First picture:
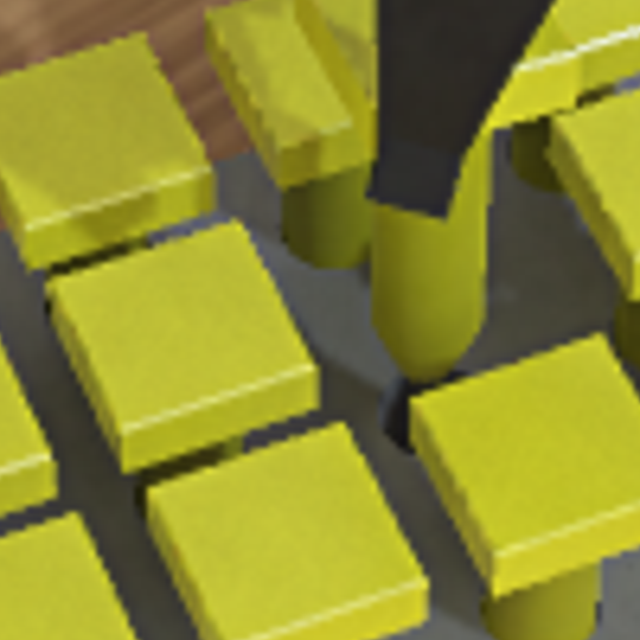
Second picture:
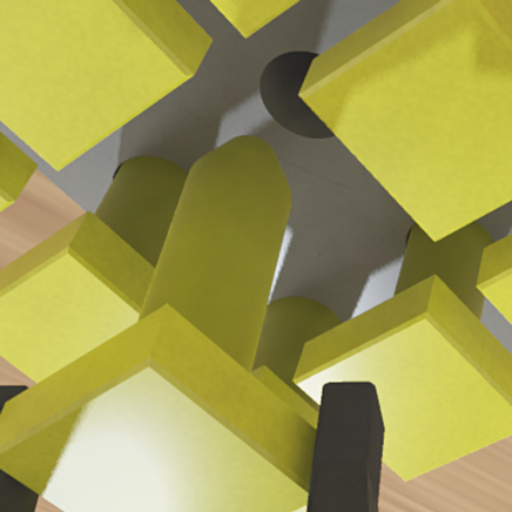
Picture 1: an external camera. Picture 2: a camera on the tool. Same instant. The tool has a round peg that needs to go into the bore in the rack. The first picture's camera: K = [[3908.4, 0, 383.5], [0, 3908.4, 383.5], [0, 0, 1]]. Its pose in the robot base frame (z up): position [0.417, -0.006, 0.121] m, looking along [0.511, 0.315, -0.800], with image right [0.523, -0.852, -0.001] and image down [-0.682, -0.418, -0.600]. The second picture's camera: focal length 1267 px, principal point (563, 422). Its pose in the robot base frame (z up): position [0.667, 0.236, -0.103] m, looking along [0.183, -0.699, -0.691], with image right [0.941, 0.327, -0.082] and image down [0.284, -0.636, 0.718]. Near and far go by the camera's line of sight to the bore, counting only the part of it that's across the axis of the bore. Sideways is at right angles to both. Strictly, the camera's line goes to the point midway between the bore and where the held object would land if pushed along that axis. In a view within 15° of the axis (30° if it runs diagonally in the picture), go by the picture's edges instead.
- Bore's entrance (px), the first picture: (433, 411)
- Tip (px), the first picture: (425, 360)
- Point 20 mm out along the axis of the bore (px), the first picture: (435, 307)
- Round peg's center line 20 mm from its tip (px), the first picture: (428, 239)
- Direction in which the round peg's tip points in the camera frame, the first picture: [-0.01, 0.67, 0.75]
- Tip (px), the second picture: (250, 157)
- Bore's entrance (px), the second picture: (309, 96)
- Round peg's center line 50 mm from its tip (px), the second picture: (165, 445)
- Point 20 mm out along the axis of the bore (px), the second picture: (273, 182)
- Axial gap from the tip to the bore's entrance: 15.2 mm
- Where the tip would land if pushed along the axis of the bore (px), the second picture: (278, 93)
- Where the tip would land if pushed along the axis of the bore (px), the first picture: (424, 439)

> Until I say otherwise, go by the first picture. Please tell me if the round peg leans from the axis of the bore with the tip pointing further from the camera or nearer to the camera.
Nearer

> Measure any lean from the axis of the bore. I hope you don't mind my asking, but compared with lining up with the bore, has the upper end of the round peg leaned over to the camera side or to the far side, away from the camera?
Far side

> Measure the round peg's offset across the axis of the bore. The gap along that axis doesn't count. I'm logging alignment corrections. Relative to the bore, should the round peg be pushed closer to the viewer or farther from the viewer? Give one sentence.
It should be pushed farther from the viewer.

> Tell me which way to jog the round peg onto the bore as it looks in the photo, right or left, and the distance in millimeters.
Right, 1.1 millimeters

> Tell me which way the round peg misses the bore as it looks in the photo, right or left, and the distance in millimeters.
Left, 1.1 millimeters

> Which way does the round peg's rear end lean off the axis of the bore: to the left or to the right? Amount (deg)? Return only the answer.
Right, 1 degree

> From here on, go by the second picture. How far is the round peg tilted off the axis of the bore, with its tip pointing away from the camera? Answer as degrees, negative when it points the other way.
3
